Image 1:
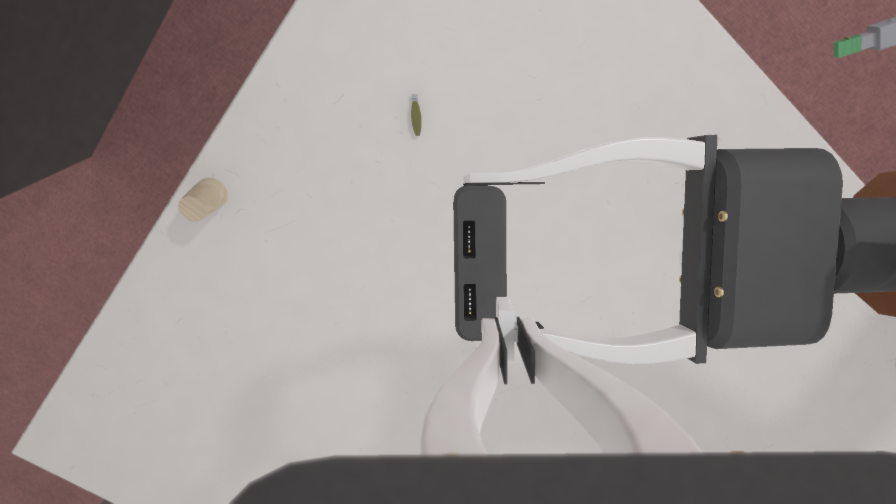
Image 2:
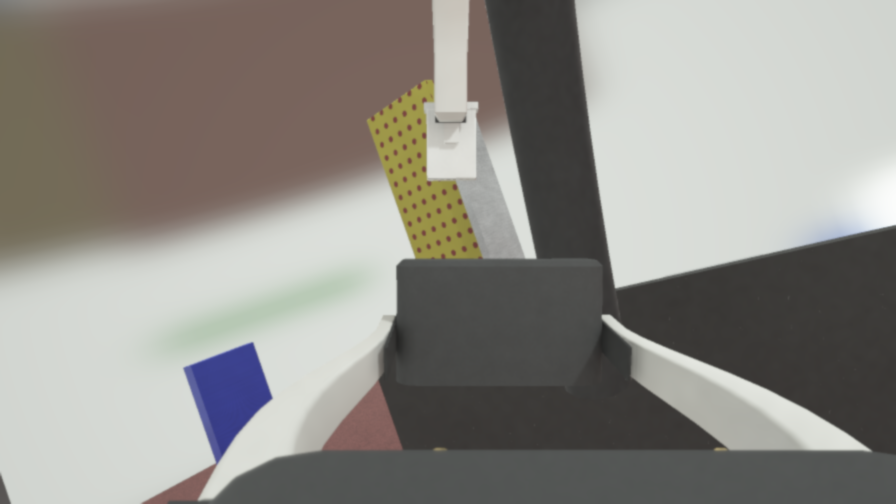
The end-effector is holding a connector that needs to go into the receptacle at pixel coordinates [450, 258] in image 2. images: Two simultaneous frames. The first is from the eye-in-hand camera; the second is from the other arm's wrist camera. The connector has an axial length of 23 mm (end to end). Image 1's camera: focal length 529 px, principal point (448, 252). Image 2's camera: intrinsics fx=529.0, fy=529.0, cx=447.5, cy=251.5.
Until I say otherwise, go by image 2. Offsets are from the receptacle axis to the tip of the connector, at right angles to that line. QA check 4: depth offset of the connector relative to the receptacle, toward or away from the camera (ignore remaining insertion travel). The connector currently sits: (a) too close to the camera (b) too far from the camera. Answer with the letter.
a
